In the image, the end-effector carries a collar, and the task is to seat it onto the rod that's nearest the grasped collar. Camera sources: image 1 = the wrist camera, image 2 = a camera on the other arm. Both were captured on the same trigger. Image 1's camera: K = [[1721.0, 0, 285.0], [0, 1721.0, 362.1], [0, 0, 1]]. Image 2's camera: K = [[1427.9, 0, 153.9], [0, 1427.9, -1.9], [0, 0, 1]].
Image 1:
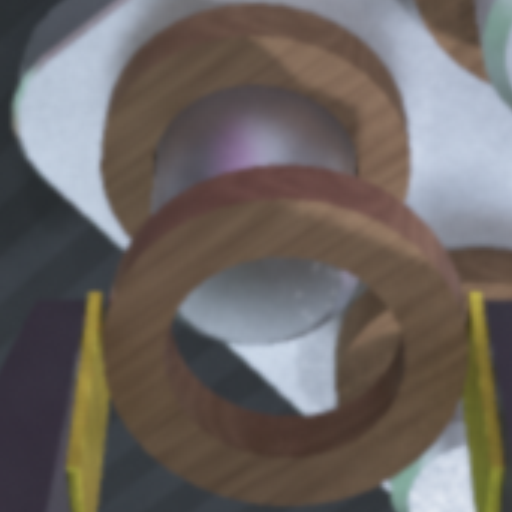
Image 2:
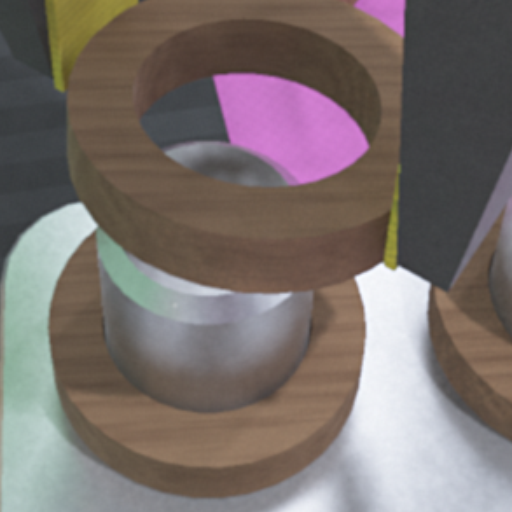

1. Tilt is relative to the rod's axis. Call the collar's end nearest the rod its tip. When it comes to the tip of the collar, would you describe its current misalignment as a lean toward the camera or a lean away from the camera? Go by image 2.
Toward

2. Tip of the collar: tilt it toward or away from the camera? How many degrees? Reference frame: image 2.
Away, 7.4°

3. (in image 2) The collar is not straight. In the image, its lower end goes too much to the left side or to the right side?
left

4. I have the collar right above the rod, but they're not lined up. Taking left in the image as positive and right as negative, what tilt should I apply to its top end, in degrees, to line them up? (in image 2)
3.0°

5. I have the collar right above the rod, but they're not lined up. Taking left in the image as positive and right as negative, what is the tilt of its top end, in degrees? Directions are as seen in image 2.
-3.0°

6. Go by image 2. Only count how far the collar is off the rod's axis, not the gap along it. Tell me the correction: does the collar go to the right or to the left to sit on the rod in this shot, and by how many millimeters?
To the left, 4 millimeters
